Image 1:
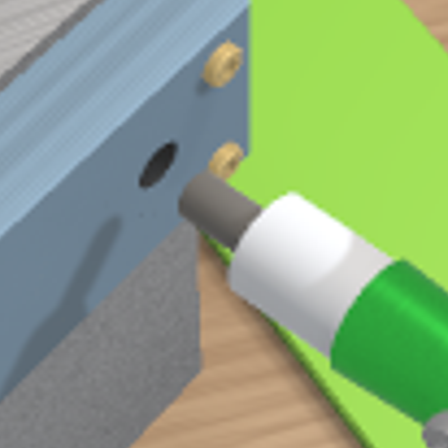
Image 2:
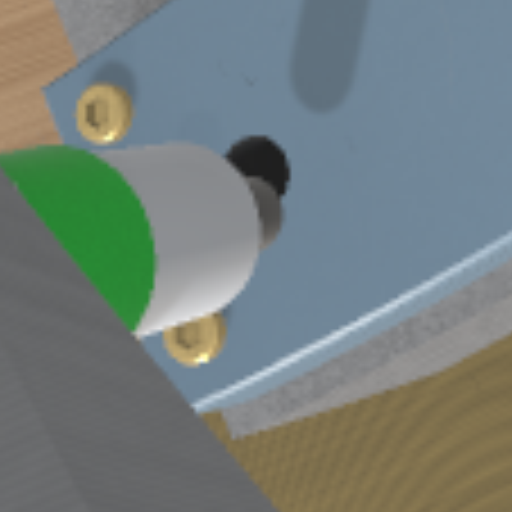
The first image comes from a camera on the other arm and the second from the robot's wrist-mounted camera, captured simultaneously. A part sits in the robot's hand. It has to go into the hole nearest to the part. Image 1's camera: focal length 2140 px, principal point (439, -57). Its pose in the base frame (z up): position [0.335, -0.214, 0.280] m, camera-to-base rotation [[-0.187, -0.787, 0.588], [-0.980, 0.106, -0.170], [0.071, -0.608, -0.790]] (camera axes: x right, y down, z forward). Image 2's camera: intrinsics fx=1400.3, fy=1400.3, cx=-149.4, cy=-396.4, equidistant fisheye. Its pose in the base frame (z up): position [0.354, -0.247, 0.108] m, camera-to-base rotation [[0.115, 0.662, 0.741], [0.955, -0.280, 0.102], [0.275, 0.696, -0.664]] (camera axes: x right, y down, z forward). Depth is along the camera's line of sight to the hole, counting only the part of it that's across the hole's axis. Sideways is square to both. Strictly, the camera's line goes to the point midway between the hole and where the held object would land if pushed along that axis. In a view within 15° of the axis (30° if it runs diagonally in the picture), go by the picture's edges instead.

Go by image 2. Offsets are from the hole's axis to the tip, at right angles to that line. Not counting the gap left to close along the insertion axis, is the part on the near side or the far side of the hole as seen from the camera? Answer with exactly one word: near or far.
near
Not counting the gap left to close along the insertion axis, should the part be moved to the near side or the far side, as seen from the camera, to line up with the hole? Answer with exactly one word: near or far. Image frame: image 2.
far
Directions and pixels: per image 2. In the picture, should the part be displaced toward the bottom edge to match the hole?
No
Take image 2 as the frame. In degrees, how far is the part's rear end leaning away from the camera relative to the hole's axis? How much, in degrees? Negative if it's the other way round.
-3.2
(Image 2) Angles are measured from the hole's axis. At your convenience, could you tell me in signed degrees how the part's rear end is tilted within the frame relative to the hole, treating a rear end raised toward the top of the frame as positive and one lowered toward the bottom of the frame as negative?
-4.7°
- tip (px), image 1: (194, 193)
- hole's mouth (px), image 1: (158, 165)
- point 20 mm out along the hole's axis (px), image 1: (301, 272)
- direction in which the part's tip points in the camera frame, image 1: [-0.78, -0.46, 0.41]
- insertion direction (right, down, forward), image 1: [-0.79, -0.52, 0.33]
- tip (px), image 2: (249, 214)
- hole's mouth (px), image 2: (254, 174)
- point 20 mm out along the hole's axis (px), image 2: (98, 175)
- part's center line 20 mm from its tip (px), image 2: (93, 250)
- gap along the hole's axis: 7.0 mm
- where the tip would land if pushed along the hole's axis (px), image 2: (296, 211)
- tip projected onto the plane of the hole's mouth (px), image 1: (144, 156)
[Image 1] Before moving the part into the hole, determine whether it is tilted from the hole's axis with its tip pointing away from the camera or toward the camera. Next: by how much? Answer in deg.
away, 5.5 degrees
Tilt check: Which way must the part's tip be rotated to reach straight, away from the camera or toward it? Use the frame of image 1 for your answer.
The tip must be rotated 5.5° toward the camera.
